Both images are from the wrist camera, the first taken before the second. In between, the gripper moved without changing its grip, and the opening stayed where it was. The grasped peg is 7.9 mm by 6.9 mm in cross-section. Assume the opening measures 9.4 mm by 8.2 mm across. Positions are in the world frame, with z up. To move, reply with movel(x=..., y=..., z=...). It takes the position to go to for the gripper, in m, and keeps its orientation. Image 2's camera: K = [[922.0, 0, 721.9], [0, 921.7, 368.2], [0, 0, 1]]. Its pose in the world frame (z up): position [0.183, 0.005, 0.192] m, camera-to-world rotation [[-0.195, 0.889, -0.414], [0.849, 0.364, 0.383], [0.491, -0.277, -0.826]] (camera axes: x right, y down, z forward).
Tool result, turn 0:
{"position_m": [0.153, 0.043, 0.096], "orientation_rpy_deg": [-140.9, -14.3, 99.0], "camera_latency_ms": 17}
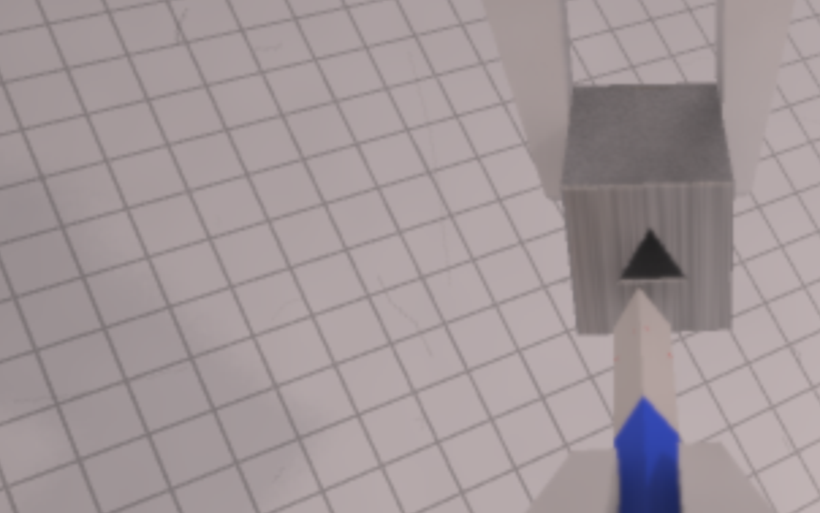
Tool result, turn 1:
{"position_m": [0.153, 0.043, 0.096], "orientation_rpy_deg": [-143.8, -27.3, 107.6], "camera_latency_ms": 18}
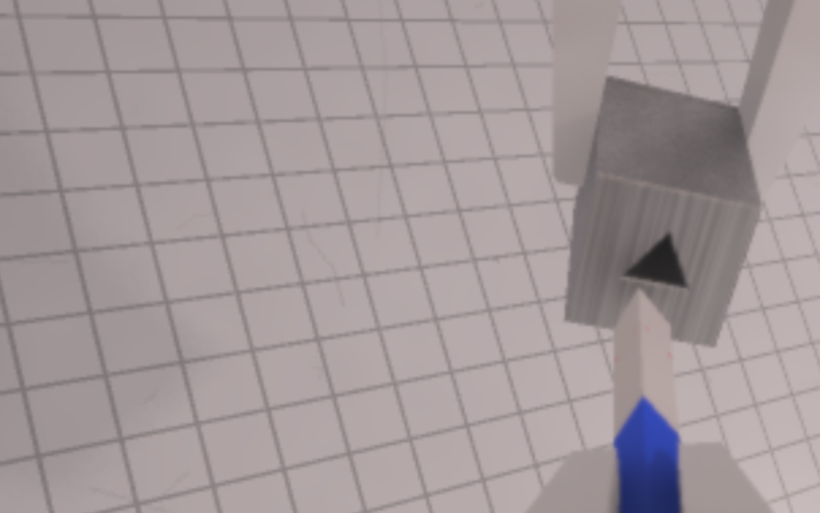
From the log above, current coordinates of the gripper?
[0.153, 0.043, 0.096]
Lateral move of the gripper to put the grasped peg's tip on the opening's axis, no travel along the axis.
movel(x=0.150, y=0.043, z=0.100)
